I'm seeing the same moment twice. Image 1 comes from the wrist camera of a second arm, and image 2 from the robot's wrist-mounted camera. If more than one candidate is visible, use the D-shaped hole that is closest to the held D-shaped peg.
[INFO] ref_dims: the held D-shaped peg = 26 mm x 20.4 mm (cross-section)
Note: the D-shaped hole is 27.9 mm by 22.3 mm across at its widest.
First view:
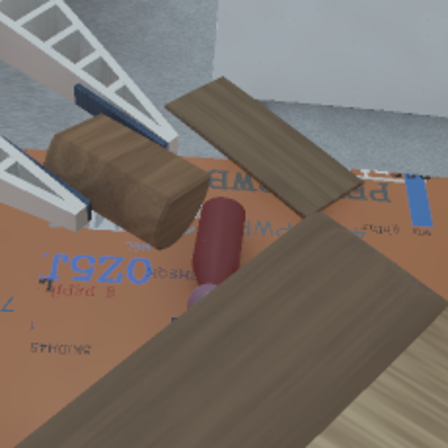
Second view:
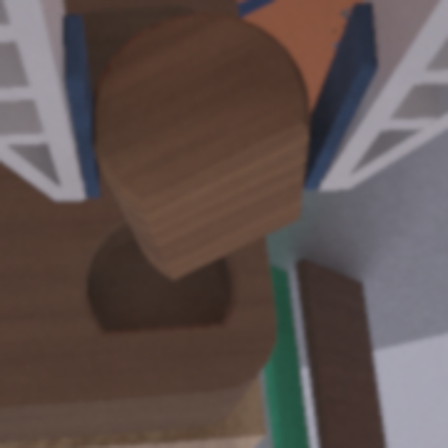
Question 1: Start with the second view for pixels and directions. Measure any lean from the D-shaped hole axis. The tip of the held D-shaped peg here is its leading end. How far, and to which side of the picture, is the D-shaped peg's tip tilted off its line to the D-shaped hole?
8° to the right
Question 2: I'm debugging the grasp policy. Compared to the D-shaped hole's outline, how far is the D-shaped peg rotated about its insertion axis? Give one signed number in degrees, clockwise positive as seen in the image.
-20°
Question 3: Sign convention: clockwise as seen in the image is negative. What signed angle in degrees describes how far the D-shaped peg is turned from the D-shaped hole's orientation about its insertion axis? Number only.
20
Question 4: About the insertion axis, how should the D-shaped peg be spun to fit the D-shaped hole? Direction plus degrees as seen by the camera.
CW 20°
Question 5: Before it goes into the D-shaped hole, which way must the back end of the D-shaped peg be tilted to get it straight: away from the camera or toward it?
The back end must be tilted 7° away from the camera.
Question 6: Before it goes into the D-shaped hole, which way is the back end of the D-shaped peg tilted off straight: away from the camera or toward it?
The back end is tilted 7° toward the camera.
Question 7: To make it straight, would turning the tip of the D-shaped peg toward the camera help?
Yes
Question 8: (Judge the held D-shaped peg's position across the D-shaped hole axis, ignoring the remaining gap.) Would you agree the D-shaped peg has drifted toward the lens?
No
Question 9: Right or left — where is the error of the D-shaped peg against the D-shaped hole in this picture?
Right
